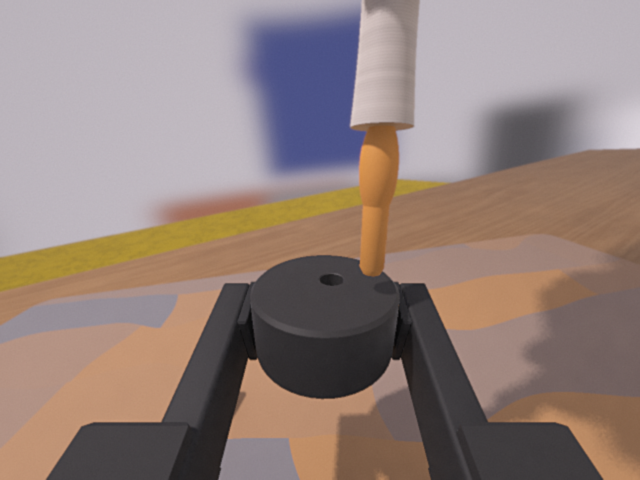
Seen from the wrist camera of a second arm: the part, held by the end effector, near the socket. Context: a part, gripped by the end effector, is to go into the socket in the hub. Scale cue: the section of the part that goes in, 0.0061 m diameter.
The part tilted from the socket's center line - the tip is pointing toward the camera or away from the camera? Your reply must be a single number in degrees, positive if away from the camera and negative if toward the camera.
-5
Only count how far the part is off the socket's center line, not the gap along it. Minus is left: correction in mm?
-10.5 mm
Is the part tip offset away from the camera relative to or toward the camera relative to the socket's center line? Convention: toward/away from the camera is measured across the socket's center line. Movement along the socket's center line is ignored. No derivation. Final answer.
Toward
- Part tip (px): x=371, y=272
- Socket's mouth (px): x=331, y=279
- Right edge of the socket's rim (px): x=343, y=279
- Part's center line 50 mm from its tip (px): x=388, y=35
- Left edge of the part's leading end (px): x=362, y=272
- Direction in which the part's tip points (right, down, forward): [-0.01, 0.96, 0.29]
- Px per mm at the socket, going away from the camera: 1.8
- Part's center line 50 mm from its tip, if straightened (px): x=392, y=24
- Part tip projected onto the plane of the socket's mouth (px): x=369, y=291
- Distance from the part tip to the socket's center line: 11.6 mm
